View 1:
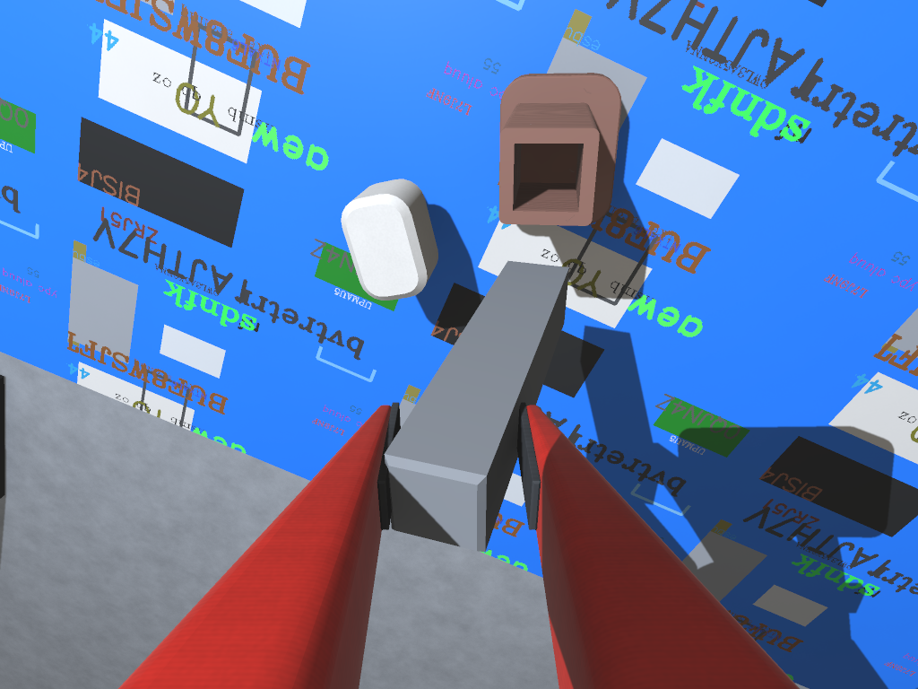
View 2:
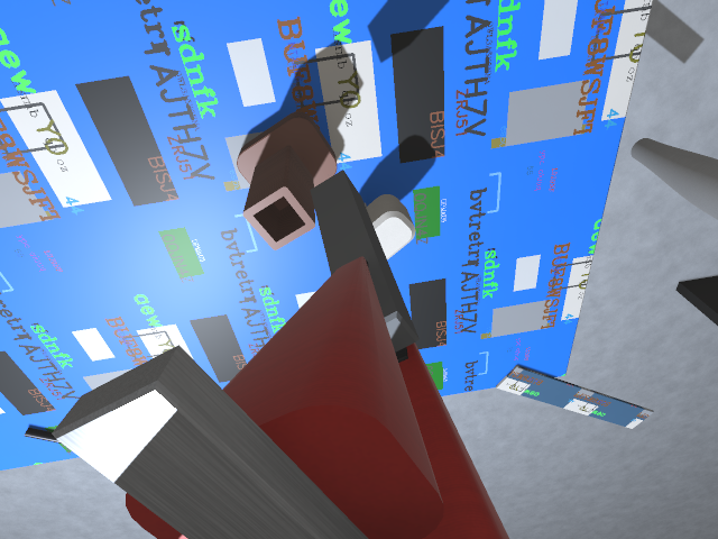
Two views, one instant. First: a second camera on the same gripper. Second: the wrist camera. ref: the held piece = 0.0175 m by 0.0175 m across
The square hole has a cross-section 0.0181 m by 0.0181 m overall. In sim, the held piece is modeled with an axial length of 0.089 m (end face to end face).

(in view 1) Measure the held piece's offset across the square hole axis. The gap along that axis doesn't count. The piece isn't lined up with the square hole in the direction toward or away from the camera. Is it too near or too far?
Too far

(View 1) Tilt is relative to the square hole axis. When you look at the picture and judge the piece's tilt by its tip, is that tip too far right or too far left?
The tip is too far right.

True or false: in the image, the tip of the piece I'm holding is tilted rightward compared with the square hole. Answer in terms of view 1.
True

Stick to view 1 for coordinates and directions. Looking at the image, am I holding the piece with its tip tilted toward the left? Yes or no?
No

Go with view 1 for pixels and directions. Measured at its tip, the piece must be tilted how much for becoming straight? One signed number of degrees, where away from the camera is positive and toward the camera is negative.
+2.3°
